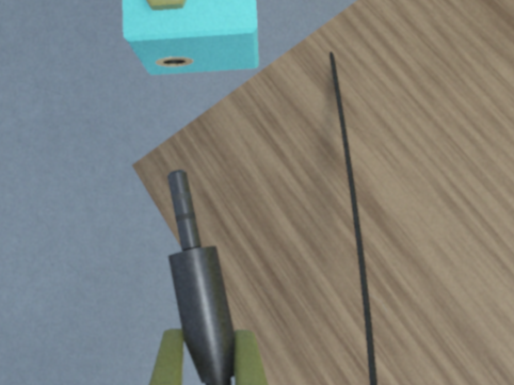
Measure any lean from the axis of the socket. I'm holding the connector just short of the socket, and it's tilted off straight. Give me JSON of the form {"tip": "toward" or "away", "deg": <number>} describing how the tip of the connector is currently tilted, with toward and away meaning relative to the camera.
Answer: {"tip": "away", "deg": 4.8}

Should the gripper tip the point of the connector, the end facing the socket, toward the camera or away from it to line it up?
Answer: Toward the camera

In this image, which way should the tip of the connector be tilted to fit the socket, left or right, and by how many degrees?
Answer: Right, 9.0 degrees

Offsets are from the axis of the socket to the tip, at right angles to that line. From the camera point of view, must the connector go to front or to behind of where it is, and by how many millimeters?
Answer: To behind, 2.8 mm
